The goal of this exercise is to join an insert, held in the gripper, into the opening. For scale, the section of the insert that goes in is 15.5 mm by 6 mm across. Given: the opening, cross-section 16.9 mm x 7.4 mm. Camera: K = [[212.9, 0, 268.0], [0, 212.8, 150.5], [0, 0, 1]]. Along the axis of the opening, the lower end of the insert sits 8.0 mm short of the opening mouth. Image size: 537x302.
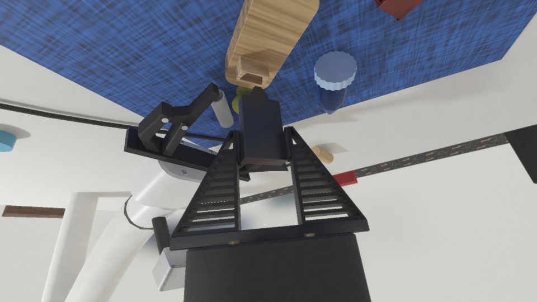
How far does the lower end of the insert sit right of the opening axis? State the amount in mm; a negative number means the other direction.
+2.9

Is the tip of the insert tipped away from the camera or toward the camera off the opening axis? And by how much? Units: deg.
0°

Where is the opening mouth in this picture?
(253, 79)

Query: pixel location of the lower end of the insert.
(257, 87)

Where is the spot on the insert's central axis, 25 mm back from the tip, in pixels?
(260, 118)

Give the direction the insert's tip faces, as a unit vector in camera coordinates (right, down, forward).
[-0.09, -0.91, 0.40]

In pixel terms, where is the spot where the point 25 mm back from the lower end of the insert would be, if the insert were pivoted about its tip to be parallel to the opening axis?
(260, 118)

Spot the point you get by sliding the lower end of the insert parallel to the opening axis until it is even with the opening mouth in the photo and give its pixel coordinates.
(257, 78)

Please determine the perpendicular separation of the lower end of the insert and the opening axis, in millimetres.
2.9 mm
